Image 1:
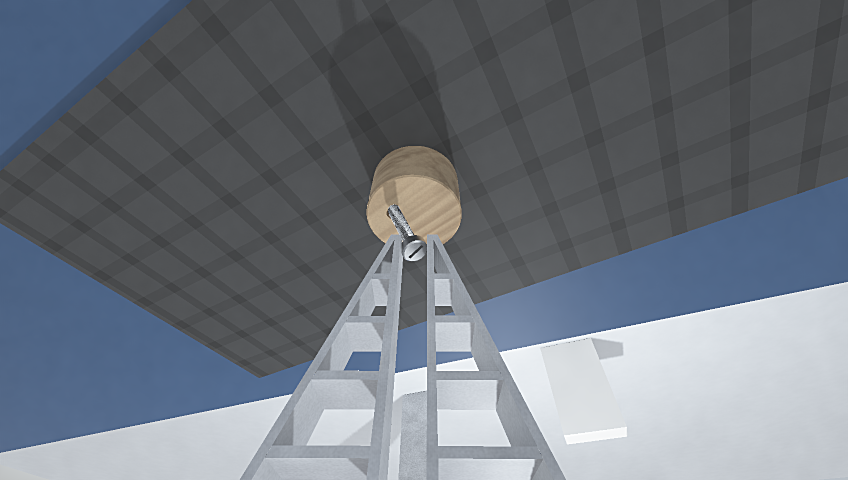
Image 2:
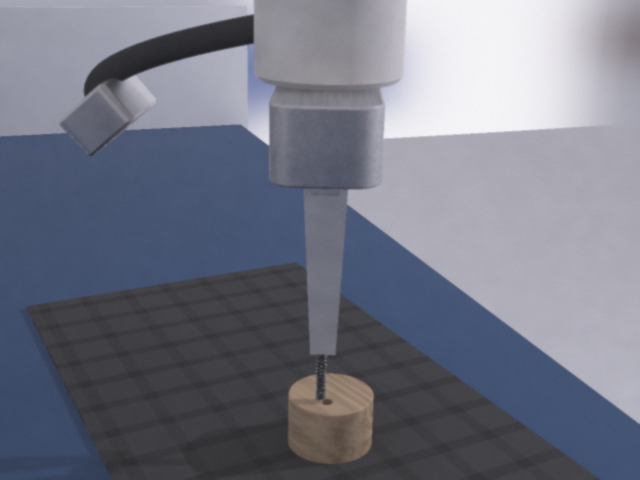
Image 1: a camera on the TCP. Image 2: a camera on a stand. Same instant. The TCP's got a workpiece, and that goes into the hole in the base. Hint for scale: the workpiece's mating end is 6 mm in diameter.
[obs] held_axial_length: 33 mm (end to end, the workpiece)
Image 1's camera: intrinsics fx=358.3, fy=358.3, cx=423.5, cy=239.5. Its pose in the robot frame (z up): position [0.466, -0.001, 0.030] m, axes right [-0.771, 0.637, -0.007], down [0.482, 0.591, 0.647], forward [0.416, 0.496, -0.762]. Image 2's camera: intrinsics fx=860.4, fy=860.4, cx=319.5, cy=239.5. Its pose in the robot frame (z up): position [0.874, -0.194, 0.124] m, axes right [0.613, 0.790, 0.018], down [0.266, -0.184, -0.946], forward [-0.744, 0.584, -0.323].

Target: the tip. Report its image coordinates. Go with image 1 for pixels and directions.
(393, 209)

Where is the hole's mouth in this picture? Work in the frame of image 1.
(393, 213)

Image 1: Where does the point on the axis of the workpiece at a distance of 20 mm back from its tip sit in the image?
(405, 233)

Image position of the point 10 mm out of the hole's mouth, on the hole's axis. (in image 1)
(392, 226)

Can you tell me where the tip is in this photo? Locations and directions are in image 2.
(320, 399)

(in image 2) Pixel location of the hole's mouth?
(326, 401)

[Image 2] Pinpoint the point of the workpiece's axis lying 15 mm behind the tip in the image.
(321, 372)

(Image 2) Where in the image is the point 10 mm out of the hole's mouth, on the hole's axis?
(327, 385)

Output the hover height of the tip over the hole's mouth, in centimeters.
0.1

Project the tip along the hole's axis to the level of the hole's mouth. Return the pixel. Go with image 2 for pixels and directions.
(320, 401)

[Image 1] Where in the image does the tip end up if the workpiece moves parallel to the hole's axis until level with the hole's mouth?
(393, 207)

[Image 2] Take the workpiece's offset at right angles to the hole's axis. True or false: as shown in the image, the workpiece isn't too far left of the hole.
False

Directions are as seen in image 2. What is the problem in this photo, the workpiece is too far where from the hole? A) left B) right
A

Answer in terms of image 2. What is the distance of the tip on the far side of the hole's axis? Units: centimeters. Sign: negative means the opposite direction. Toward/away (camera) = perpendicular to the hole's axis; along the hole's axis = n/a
0.0

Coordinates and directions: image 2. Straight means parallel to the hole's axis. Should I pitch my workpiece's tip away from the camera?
Yes.

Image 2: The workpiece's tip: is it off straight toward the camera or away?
Toward, by 21°.

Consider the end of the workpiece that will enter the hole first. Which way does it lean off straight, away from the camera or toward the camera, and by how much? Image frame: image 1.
Away from the camera, 4°

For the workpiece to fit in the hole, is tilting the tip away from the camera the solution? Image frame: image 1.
No

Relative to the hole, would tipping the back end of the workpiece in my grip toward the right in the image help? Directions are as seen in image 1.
No
